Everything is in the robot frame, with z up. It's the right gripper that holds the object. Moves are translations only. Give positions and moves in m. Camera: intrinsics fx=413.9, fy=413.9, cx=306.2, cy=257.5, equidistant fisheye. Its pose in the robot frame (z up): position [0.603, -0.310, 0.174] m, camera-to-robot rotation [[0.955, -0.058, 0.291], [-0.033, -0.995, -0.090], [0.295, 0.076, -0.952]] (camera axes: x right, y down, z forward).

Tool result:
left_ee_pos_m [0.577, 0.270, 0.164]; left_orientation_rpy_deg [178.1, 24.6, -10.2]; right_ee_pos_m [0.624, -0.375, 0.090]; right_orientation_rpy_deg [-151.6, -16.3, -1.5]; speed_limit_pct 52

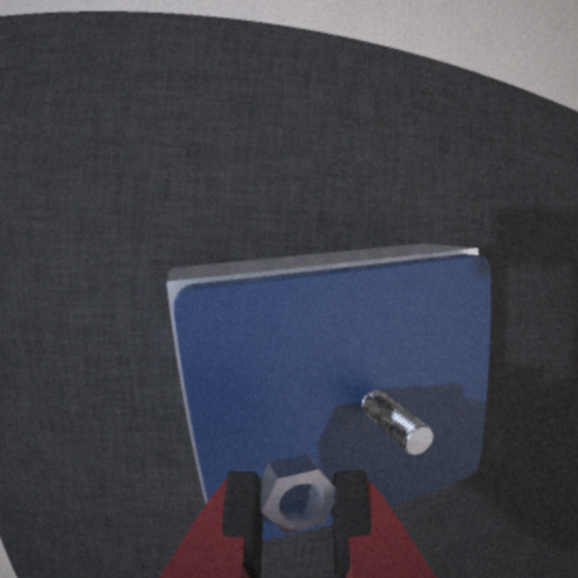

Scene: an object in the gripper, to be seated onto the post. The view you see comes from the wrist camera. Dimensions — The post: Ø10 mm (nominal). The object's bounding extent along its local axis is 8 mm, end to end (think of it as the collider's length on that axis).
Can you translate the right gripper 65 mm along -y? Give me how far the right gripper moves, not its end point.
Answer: [0.000, -0.065, 0.000]
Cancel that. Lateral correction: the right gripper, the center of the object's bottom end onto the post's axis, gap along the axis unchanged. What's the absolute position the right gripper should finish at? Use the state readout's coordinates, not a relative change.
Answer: [0.665, -0.377, 0.090]
